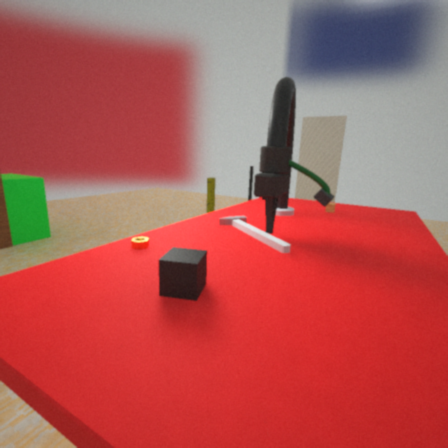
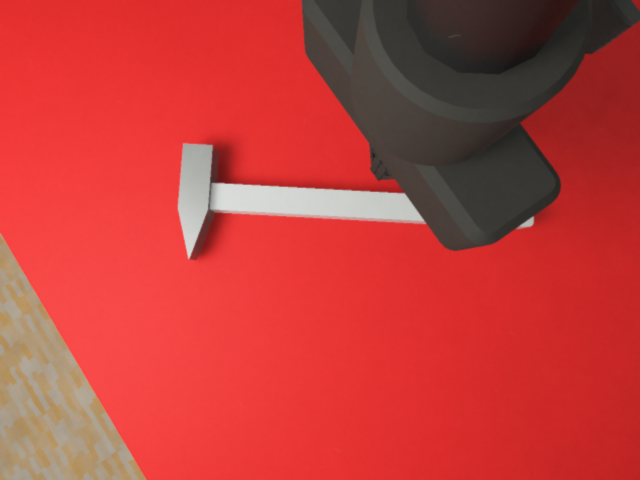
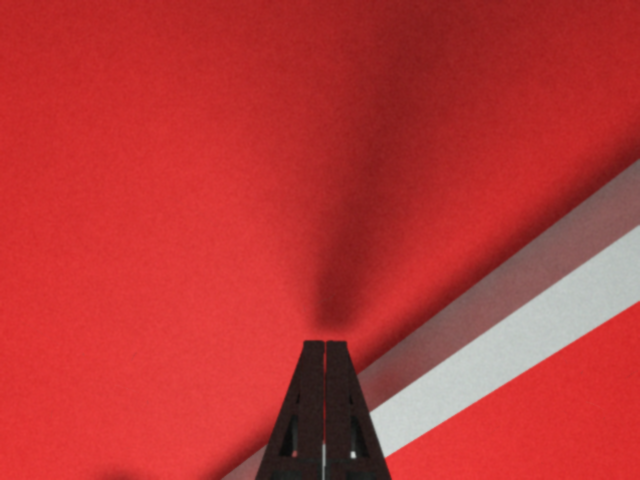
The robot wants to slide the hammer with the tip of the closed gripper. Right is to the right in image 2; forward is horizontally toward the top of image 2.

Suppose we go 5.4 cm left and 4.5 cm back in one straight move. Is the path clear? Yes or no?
No
